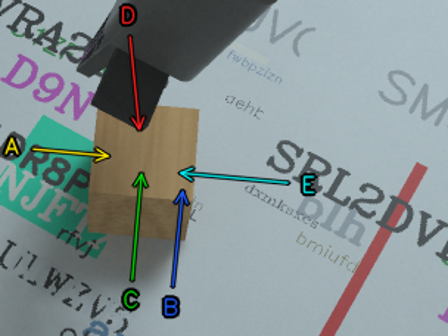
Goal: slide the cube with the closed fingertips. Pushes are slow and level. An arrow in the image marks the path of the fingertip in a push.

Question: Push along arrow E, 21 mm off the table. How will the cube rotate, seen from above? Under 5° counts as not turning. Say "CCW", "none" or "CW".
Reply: none
